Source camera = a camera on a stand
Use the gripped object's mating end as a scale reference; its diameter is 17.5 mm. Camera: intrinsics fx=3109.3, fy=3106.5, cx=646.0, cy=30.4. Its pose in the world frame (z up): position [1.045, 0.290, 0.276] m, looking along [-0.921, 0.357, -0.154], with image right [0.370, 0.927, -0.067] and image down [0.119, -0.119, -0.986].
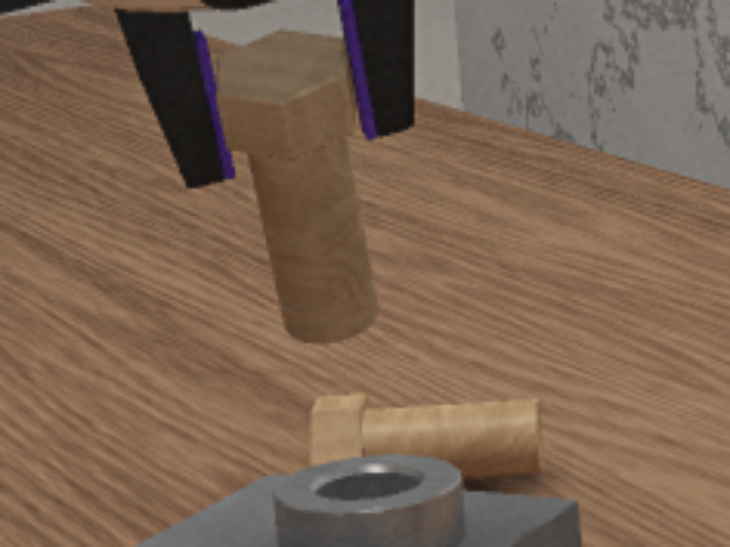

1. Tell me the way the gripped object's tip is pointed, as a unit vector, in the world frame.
[-0.32, 0.18, -0.93]
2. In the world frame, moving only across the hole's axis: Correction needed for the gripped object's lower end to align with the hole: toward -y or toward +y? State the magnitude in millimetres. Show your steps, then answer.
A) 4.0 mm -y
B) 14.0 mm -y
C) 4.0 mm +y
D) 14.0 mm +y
Move to the right ≈ 3.9 mm, along [0.26, 0.97, 0.00]
Move away from the viewer ≈ 1.0 mm, along [-0.97, 0.26, 0.00]
y: 3.9 × 0.97 + 1.0 × 0.26 = 4.0 mm
Final answer: C
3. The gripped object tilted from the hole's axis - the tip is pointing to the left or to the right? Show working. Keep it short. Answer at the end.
Tip at (331, 315)
50 mm back along its center line: (283, 79)
If it were straight, that would be at (308, 42)
The difference has a component of 26.8 px to the left
At about 5.75 px/mm, that's 26.8 / 5.75 = 4.7 mm
Its top leans asin(4.7 / 50) = 5° that way, so its tip points to the right
Final answer: Right
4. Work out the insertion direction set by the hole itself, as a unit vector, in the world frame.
[0.00, 0.00, -1.00]
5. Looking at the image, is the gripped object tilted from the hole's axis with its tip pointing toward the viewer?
No
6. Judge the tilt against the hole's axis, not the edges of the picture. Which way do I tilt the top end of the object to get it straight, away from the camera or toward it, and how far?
Away from the camera, 21 degrees
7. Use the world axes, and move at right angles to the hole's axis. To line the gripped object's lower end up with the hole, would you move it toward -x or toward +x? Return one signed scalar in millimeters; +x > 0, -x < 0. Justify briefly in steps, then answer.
Move to the right ≈ 3.9 mm, along [0.26, 0.97, 0.00]
Move away from the viewer ≈ 1.0 mm, along [-0.97, 0.26, 0.00]
x: 3.9 × 0.26 + 1.0 × -0.97 = 0.0 mm
Final answer: 0.0
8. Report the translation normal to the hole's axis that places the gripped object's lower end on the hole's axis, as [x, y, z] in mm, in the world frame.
[0.0, 4.1, 0.0]
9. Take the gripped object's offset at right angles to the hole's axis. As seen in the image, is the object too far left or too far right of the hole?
Too far left
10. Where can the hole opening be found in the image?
(367, 482)
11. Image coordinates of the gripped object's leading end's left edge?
(283, 323)
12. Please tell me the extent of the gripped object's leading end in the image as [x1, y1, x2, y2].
[283, 287, 379, 344]
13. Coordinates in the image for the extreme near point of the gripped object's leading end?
(335, 342)
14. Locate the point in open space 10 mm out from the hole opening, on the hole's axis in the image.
(362, 429)
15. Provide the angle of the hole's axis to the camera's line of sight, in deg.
73°
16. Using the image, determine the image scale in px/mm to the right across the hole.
5.5
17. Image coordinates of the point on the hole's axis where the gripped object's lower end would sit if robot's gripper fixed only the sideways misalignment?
(353, 312)
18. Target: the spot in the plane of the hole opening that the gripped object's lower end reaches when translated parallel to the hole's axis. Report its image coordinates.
(346, 485)
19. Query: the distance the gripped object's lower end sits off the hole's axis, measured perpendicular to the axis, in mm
4.1 mm
